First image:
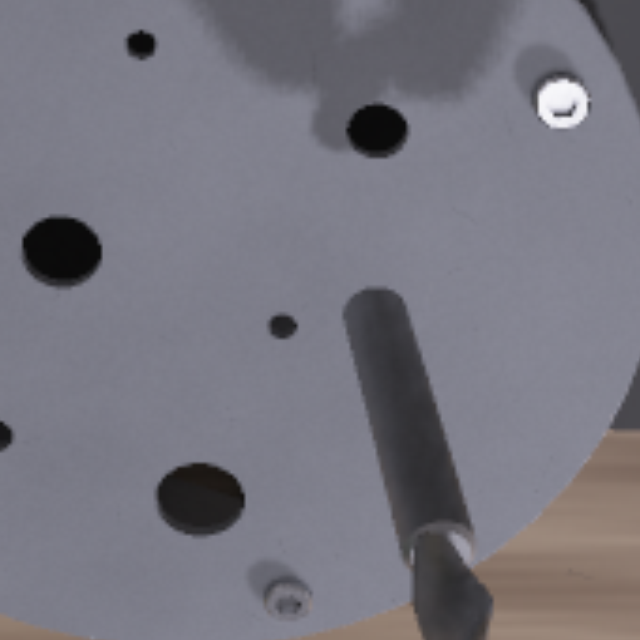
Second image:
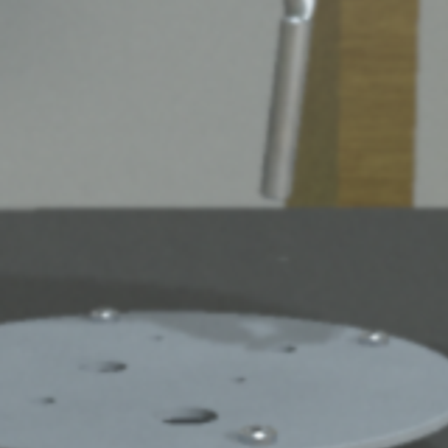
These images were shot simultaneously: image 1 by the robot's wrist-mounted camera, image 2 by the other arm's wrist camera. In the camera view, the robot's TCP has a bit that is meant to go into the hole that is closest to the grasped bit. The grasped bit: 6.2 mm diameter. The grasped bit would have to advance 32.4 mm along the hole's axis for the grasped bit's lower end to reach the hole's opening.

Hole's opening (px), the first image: [377, 131]
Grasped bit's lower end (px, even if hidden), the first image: [373, 310]
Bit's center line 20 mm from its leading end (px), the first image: [408, 434]
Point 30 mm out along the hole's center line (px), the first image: [396, 243]
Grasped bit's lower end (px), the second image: [274, 197]
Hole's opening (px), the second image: [280, 349]
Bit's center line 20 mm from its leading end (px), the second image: [286, 98]
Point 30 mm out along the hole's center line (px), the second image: [281, 204]
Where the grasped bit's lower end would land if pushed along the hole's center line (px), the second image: [272, 356]
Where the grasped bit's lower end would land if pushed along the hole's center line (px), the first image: [357, 180]
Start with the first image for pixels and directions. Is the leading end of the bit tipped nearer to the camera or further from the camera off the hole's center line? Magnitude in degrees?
6 degrees nearer
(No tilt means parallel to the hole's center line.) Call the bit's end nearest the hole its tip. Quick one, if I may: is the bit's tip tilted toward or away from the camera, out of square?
Toward
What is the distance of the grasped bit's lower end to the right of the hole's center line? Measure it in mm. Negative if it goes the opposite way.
-3.1
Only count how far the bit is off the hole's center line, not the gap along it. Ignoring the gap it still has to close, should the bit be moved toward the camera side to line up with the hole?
Yes
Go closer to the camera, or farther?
Closer.
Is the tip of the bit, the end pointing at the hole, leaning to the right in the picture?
No
